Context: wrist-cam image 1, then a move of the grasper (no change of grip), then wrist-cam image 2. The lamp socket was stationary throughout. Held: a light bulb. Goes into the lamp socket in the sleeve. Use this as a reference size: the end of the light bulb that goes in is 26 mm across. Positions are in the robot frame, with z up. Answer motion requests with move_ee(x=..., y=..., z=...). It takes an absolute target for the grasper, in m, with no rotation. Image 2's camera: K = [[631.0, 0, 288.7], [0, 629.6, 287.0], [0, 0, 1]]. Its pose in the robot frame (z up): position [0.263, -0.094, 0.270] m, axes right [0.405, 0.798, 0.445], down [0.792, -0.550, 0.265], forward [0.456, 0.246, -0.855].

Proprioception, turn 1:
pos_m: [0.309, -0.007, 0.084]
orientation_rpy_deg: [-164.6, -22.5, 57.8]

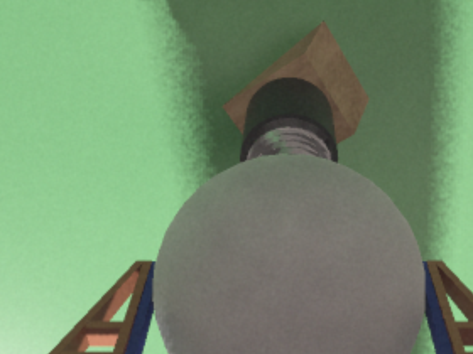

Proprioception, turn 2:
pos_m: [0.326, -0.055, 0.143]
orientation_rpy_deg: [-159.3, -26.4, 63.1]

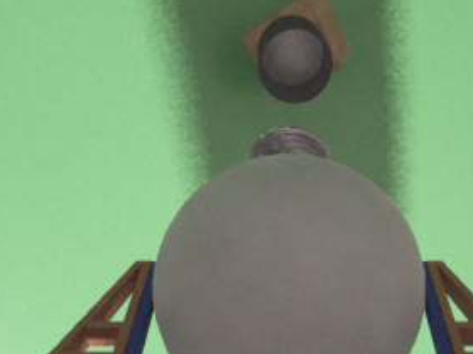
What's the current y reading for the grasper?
-0.055 m

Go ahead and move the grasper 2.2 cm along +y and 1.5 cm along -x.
move_ee(x=0.311, y=-0.033, z=0.143)
